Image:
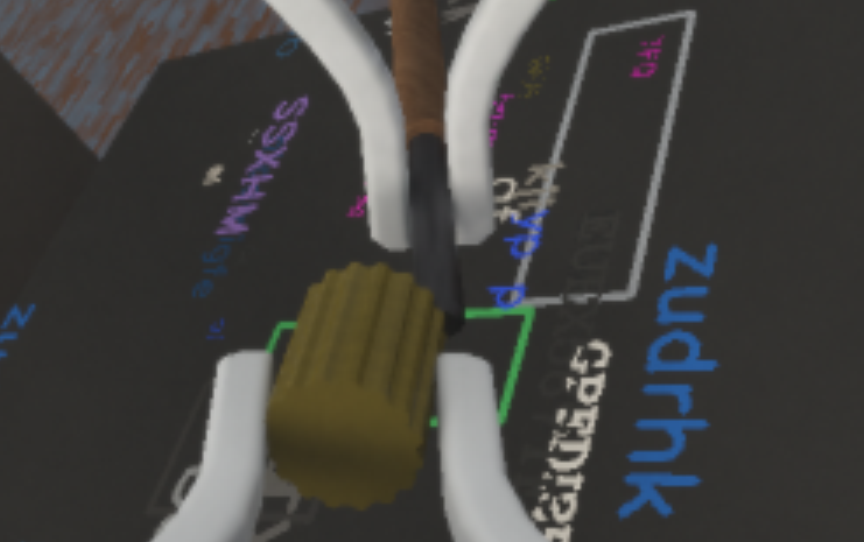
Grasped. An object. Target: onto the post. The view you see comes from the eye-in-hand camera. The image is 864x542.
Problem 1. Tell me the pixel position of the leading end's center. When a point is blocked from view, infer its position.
(373, 323)
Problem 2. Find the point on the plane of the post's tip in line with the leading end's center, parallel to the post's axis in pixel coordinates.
(373, 304)
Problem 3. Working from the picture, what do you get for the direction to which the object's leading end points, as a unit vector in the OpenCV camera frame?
[0.17, -0.41, 0.90]
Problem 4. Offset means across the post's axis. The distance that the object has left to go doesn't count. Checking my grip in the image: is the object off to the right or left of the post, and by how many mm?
Left, 8 mm
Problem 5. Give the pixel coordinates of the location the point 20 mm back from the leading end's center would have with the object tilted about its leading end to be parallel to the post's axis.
(374, 448)
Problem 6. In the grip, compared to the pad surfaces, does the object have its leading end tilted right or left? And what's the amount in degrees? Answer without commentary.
right, 9.6°
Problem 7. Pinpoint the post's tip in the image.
(441, 324)
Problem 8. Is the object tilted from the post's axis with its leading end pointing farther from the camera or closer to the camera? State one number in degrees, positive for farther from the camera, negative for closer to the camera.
0.7
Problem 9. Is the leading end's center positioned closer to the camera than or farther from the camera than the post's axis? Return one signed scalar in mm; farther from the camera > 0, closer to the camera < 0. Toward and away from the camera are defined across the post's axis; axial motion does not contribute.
-3
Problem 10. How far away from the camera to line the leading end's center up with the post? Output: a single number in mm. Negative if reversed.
3
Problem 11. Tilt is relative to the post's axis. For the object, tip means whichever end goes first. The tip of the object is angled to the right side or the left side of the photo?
It is angled to the right side.
